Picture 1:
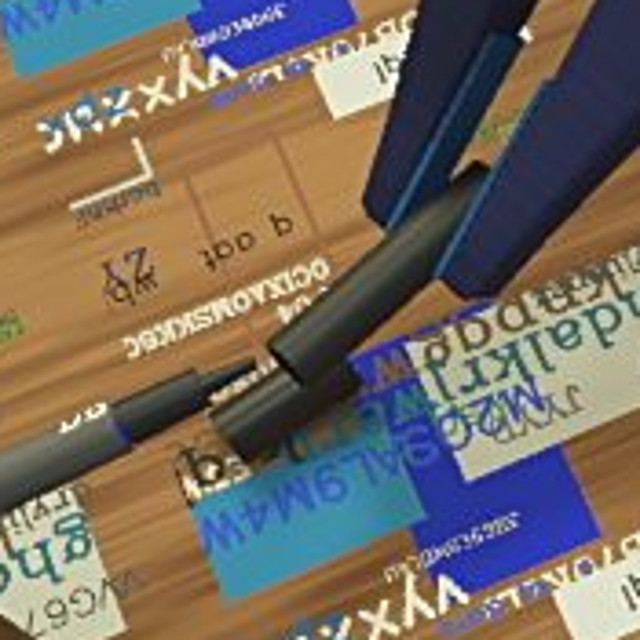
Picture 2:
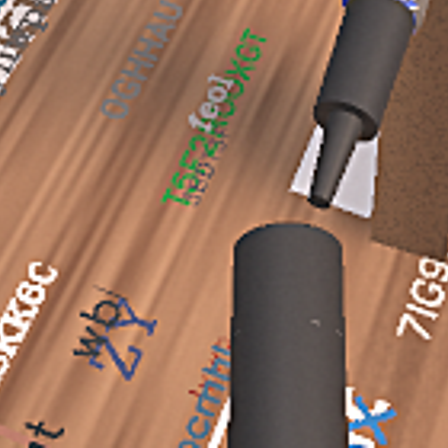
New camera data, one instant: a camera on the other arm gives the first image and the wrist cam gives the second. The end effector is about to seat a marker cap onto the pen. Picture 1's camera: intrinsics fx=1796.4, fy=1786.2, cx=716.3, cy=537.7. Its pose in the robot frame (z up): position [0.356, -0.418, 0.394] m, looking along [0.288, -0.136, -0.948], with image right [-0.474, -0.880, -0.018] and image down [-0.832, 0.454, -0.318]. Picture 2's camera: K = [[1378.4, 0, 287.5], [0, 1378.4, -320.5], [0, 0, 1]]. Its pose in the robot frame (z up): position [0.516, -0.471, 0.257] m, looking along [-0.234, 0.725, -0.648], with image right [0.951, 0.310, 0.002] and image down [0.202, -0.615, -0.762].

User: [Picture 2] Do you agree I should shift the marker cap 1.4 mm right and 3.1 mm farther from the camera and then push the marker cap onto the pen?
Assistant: No. That move goes the wrong way. Swing the marker cap's rear end 18 deg left, pivoting on its leading end. Move the marker cap 1.4 mm right and 3.1 mm closer to the camera. Then guide it straight on.
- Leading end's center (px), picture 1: [286, 367]
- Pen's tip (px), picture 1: [255, 361]
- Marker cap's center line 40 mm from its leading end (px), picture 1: [465, 209]
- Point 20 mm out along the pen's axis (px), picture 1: [368, 307]
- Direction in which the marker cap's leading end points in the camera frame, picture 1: [-0.69, 0.69, -0.23]
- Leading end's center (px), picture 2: [287, 247]
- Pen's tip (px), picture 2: [318, 202]
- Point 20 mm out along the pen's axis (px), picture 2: [250, 409]
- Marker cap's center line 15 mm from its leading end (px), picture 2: [287, 413]
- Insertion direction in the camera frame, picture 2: [0.31, -0.62, 0.72]
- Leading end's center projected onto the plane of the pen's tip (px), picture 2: [300, 211]
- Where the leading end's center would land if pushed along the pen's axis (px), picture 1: [264, 378]
